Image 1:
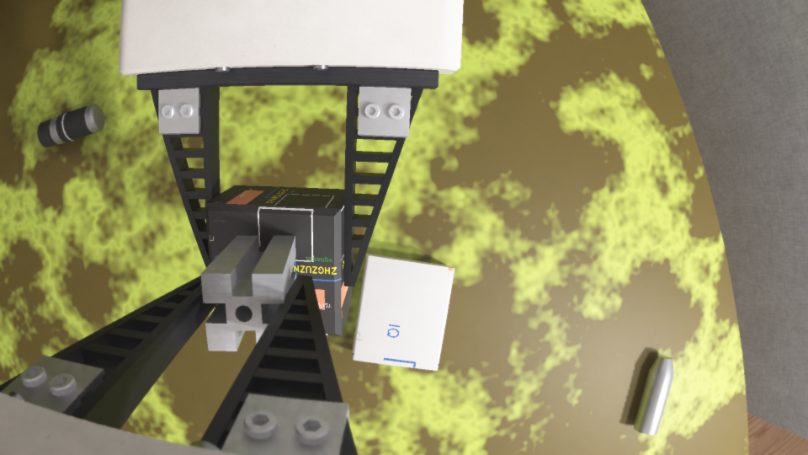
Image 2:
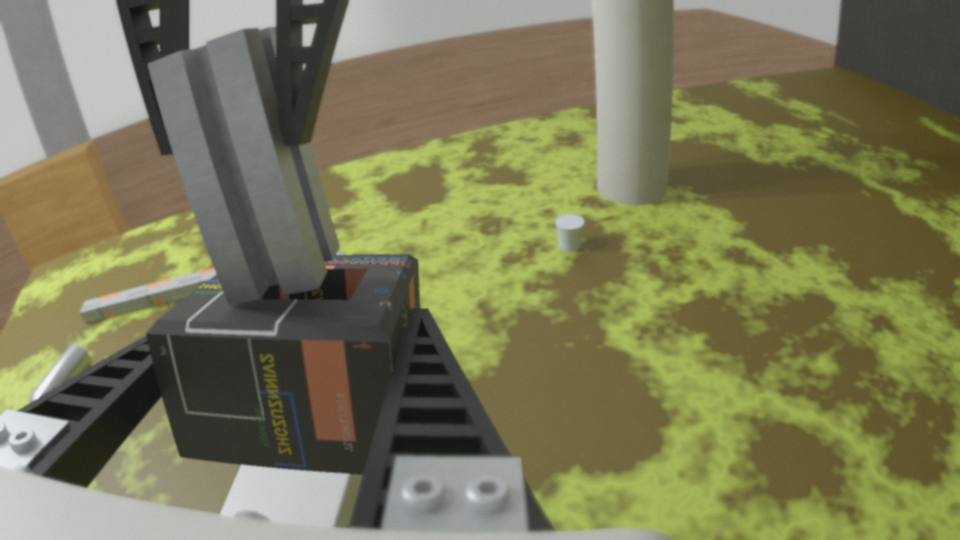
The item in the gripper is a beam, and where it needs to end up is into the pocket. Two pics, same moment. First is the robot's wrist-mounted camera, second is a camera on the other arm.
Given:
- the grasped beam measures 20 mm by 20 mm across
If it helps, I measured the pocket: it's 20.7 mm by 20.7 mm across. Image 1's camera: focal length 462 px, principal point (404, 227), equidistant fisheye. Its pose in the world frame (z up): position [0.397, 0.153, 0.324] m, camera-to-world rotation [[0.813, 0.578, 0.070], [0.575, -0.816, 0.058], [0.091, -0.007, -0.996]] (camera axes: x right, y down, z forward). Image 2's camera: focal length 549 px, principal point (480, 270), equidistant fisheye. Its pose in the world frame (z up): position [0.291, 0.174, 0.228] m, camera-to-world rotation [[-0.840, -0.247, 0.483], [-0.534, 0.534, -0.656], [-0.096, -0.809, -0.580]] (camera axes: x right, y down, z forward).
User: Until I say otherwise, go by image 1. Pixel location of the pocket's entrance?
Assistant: (259, 273)

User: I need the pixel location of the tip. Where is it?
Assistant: (267, 264)

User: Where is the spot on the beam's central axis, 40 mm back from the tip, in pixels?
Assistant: (249, 301)

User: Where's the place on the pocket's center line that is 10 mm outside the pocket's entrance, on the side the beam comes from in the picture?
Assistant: (250, 285)

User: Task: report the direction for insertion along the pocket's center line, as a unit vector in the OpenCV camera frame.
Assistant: [0.02, -0.29, 0.96]

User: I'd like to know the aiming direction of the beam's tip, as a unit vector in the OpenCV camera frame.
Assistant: [-0.17, -0.17, 0.97]

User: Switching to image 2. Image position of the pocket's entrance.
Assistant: (314, 282)

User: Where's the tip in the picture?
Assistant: (286, 274)

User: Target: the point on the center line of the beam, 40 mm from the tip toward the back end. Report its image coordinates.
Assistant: (228, 87)

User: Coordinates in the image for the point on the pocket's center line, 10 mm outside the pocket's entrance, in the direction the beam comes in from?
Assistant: (310, 238)

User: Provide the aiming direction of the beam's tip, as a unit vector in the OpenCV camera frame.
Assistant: [0.18, 0.89, 0.43]

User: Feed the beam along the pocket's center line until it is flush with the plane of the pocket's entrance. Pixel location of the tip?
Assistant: (288, 291)

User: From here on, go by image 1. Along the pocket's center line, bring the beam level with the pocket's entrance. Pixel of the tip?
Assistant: (270, 260)

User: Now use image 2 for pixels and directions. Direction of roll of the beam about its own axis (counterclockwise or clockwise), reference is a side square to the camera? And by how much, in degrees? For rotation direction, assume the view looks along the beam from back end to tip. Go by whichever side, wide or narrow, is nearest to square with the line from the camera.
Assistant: clockwise, 25°

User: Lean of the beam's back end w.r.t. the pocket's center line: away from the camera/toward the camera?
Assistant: toward

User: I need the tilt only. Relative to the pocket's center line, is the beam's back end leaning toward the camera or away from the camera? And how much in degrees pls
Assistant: toward, 4°

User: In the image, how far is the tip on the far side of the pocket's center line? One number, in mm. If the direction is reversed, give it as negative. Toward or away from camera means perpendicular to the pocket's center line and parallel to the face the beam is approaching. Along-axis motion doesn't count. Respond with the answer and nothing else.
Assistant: -3.6

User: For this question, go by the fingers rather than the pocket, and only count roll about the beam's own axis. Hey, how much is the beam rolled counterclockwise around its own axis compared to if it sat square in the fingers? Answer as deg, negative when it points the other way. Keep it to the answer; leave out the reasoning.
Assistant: 1

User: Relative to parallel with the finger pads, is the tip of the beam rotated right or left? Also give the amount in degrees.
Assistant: right, 11°

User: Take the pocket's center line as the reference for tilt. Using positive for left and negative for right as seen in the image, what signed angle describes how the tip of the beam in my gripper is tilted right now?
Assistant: -12°

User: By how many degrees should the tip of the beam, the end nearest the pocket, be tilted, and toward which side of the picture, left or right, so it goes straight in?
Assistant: 12° to the left

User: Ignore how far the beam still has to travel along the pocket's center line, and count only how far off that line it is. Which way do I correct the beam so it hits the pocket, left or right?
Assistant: right
